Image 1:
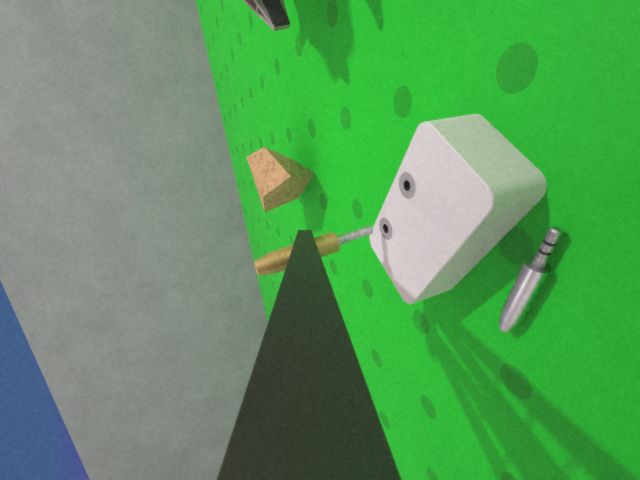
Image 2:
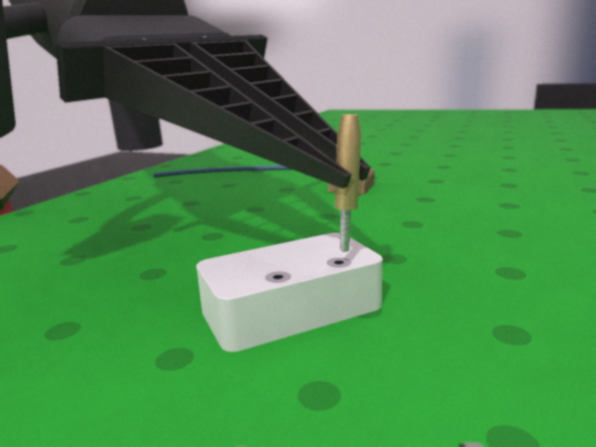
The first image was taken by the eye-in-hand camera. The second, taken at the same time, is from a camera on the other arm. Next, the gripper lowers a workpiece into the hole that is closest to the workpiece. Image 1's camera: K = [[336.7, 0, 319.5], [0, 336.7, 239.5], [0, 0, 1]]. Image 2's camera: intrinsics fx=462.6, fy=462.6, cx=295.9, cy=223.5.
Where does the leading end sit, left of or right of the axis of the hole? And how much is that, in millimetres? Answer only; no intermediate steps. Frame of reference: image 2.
Right, 2 mm

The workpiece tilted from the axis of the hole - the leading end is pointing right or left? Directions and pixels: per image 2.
Left

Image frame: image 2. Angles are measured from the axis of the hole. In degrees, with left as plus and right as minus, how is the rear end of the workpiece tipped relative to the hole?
-3°

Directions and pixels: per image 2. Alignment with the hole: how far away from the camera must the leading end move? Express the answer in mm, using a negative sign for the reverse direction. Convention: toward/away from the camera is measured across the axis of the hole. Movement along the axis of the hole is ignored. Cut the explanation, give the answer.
1

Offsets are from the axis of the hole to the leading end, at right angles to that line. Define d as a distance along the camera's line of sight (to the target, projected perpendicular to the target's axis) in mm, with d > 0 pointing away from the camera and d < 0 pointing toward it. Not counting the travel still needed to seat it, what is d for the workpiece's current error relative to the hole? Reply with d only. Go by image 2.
-1

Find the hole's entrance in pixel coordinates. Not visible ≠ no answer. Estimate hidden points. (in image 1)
[385, 228]

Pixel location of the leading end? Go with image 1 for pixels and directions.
[371, 229]

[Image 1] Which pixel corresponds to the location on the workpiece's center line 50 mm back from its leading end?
[263, 266]

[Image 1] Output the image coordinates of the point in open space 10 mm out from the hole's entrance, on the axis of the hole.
[366, 234]

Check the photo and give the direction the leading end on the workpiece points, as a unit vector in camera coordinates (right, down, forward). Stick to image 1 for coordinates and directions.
[0.91, -0.30, 0.29]

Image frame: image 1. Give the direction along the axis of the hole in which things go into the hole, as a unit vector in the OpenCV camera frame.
[0.91, -0.24, 0.34]

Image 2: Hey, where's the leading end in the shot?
[344, 250]

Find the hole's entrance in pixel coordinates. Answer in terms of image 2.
[338, 262]

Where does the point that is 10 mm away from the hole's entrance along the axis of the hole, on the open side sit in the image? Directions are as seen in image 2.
[338, 239]

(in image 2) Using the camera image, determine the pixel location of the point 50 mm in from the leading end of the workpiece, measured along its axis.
[349, 123]

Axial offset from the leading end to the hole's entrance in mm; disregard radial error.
6 mm

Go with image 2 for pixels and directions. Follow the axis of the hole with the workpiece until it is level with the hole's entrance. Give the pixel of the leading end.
[344, 263]

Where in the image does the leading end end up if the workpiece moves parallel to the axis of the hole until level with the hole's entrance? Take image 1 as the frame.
[382, 226]

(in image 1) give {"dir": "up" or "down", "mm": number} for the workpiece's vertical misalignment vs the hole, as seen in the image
{"dir": "up", "mm": 1}
